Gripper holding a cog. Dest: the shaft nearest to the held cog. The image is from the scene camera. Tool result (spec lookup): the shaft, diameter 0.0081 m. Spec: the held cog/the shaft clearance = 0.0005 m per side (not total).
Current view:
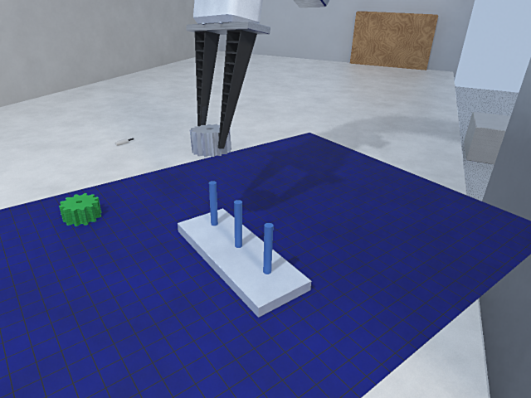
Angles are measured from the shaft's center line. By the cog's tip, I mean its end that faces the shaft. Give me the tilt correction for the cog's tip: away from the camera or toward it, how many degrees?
Away from the camera, 5°
